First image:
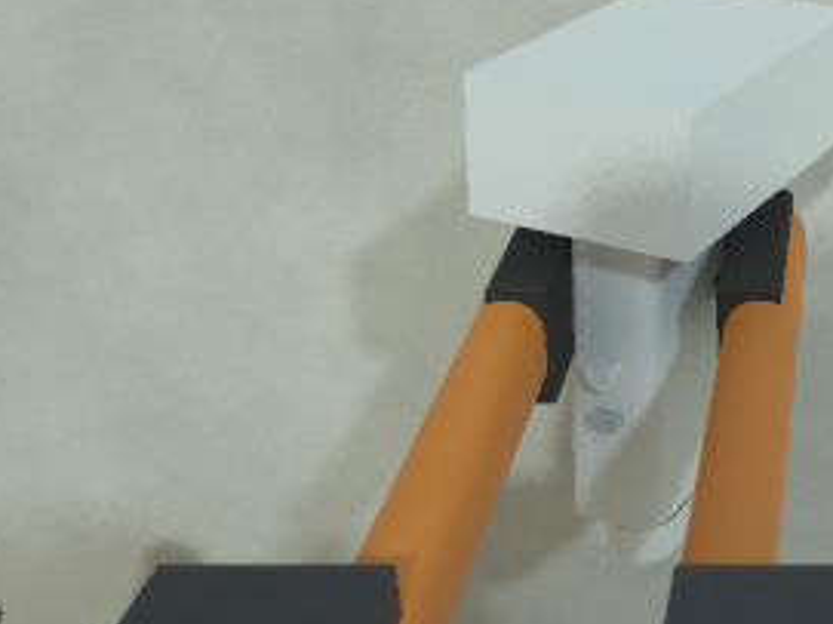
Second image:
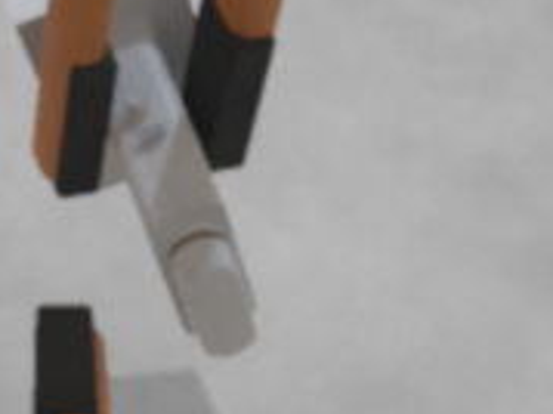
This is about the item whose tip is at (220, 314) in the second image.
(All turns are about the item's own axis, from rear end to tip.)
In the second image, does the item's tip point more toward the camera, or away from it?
toward
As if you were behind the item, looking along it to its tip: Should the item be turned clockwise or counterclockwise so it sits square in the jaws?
counterclockwise
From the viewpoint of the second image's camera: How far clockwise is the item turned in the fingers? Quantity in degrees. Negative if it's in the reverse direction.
-21
